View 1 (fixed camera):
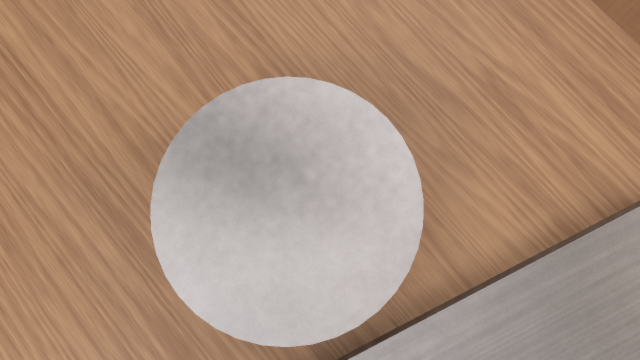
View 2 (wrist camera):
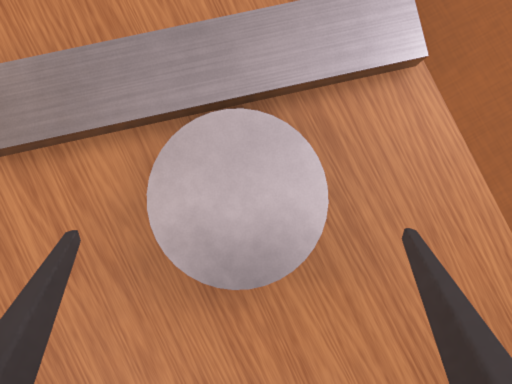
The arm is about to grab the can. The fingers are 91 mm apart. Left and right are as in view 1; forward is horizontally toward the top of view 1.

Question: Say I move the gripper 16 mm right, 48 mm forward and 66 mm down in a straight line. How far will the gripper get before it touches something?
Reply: All the way
